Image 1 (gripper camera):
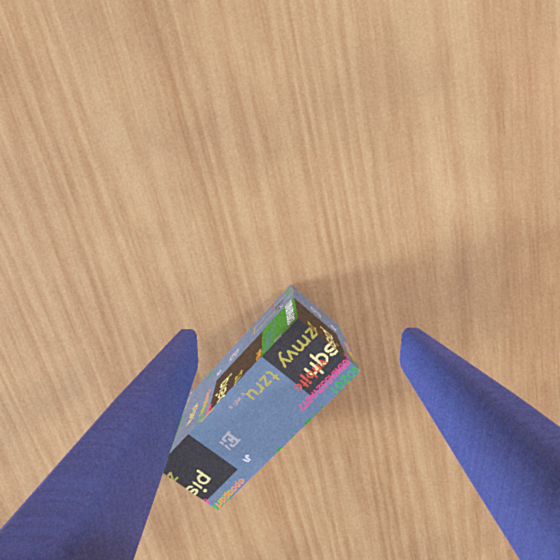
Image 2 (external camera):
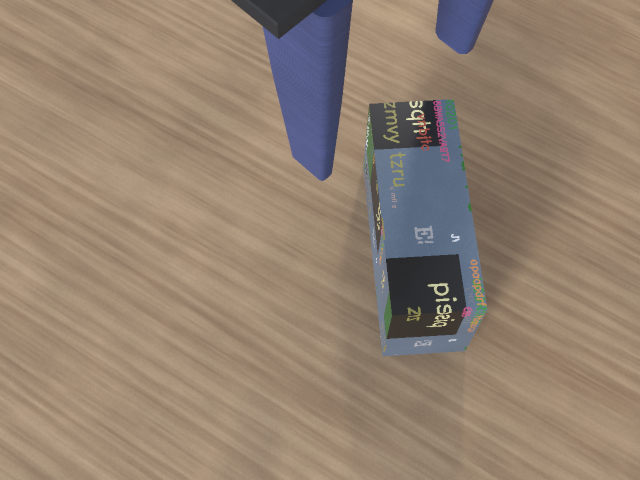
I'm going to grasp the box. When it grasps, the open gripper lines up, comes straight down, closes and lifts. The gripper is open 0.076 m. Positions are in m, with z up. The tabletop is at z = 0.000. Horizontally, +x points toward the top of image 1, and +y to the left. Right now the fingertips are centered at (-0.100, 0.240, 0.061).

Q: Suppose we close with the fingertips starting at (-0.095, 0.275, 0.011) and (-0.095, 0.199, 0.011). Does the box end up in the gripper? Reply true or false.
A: false
